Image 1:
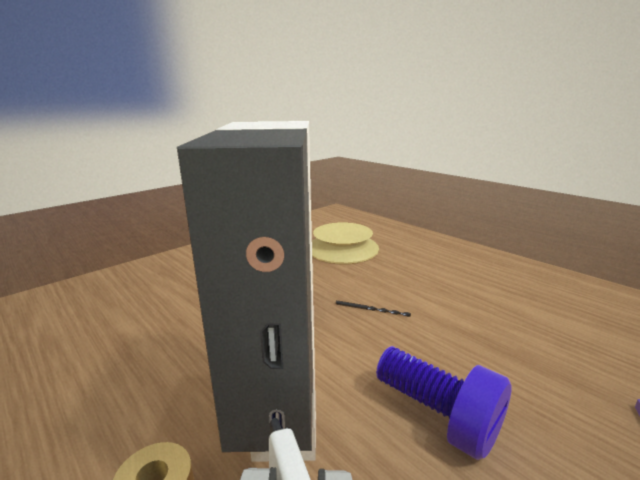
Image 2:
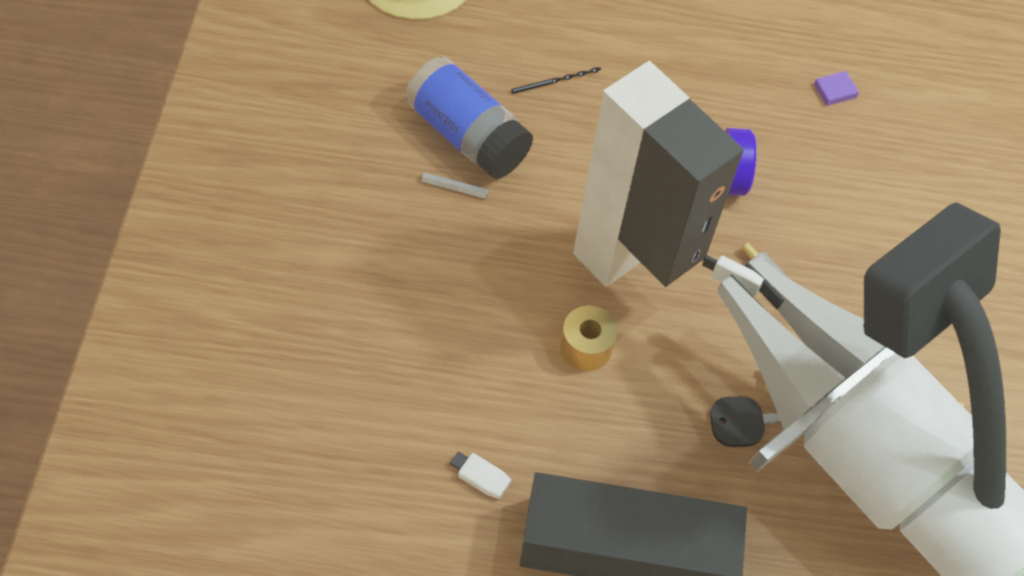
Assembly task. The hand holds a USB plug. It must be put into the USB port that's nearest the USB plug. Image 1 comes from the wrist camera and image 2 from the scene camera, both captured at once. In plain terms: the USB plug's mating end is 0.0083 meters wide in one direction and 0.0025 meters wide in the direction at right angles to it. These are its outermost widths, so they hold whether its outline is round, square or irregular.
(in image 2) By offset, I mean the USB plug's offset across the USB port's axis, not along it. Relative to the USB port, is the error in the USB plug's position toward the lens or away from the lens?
Toward the lens
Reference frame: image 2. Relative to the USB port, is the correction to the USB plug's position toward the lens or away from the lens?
Away from the lens
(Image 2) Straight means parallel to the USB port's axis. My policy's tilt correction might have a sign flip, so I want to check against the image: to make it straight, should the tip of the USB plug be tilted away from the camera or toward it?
The tip should be tilted away from the camera.
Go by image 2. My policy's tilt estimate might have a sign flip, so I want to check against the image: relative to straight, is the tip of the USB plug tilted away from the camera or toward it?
The tip is tilted toward the camera.
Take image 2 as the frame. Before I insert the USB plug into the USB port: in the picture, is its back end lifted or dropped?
Lifted
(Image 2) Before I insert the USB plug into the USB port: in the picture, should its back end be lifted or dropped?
Dropped
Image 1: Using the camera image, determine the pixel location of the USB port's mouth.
(277, 422)
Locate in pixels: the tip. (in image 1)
(274, 428)
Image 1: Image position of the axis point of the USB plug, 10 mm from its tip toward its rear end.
(283, 457)
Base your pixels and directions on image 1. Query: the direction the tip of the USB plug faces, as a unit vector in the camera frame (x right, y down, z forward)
[-0.35, -0.32, 0.88]
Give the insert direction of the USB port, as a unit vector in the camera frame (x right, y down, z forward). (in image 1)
[0.00, -0.36, 0.93]
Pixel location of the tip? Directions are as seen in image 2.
(703, 259)
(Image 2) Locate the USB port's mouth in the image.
(696, 256)
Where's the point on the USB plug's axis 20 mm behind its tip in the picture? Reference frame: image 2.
(739, 277)
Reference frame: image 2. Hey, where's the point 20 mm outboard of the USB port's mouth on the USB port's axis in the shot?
(723, 283)
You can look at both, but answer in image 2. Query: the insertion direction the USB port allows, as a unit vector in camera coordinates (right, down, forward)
[-0.64, -0.68, 0.35]
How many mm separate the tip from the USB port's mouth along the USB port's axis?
5.1 mm
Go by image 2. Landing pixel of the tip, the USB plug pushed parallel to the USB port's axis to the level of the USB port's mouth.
(696, 253)
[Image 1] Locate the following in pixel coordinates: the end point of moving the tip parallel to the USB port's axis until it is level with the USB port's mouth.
(275, 414)
